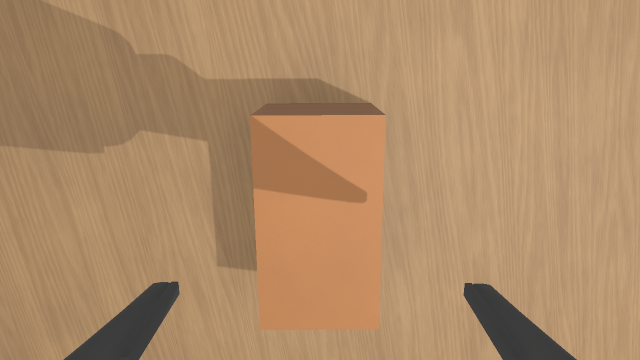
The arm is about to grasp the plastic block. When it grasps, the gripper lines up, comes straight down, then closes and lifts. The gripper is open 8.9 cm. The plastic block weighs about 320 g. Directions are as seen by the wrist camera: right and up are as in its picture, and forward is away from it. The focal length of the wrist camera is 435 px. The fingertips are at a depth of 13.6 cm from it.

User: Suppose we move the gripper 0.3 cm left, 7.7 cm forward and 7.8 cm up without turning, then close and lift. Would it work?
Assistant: No.

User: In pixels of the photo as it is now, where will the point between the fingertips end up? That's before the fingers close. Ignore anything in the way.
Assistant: (314, 90)

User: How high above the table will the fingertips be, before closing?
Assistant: 2.7 cm
